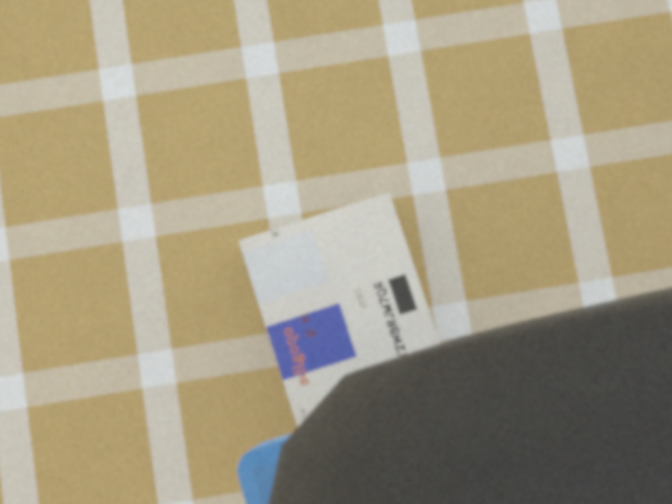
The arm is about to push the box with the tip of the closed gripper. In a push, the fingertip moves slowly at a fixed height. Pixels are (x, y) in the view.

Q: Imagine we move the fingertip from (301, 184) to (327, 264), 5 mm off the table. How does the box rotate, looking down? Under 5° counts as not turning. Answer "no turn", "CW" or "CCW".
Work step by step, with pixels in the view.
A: In the view, it goes mostly down.
The center of mass is at (346, 319).
The push's line passes through the center of mass.
Pushing down, through the center of mass, slides it with almost no turn.
Answer: no turn
